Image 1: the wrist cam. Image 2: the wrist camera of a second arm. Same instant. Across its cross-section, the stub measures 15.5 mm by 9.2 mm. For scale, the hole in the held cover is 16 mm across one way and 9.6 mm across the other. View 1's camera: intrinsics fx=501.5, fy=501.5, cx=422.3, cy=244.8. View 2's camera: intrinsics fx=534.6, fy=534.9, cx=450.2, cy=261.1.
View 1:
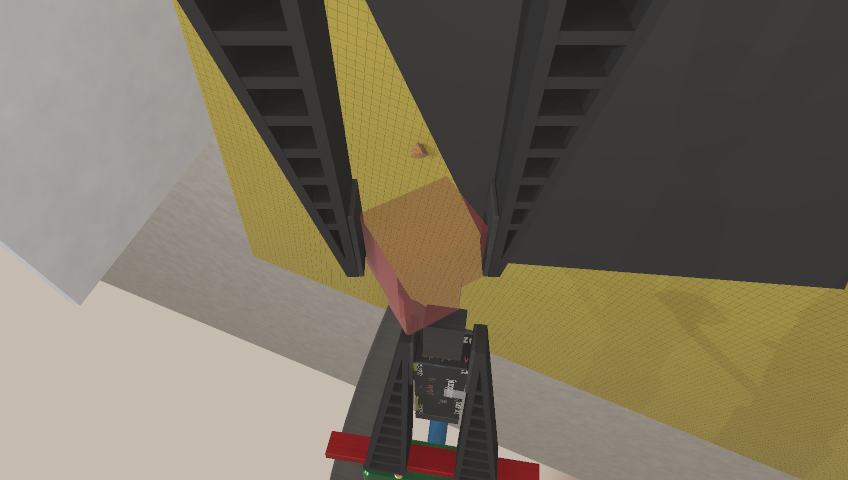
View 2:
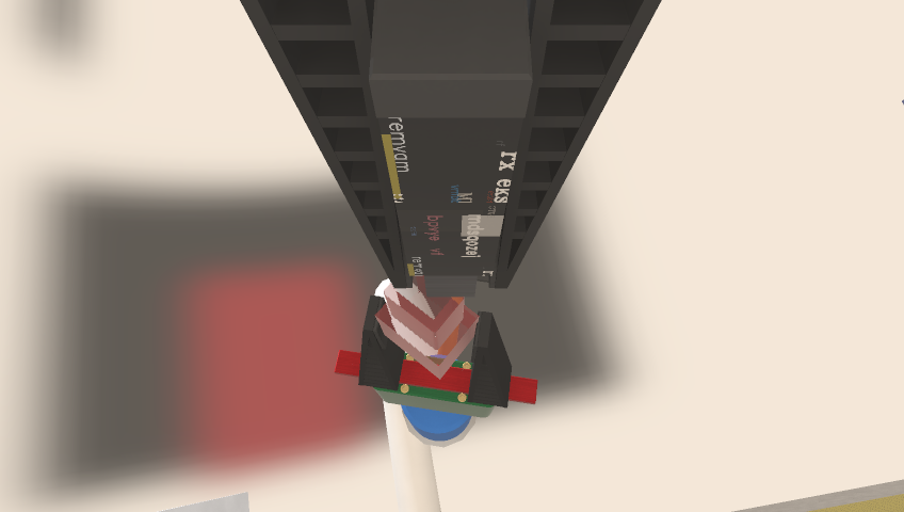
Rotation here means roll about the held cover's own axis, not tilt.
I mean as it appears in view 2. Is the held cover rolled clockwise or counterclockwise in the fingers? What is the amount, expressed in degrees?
clockwise, 30°
